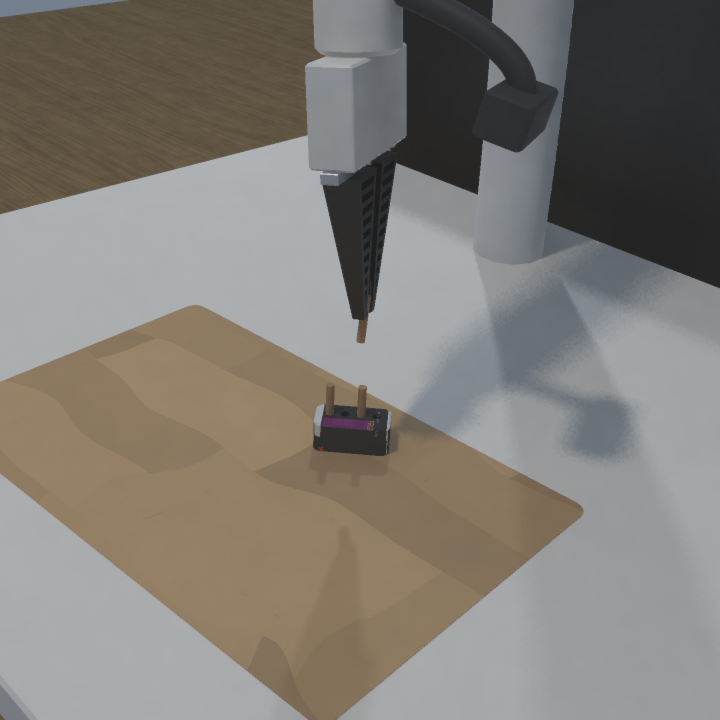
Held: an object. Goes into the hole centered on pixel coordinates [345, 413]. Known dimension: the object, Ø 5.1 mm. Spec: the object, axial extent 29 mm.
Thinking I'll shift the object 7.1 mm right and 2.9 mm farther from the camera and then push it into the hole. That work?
Not yet. That move goes the wrong way. Tilt the object's top 4° left and 4° closer to the camera, pivoting on its tip. Move the object 7.1 mm left and 2.9 mm farther from the camera. Then guide it straight in.
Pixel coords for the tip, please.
(360, 341)
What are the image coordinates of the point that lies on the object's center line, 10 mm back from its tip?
(362, 326)
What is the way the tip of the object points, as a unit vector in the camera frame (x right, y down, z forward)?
[-0.12, 0.89, 0.45]
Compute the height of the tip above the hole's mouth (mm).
53.0 mm
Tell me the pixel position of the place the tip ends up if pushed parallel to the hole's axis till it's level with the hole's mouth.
(356, 417)
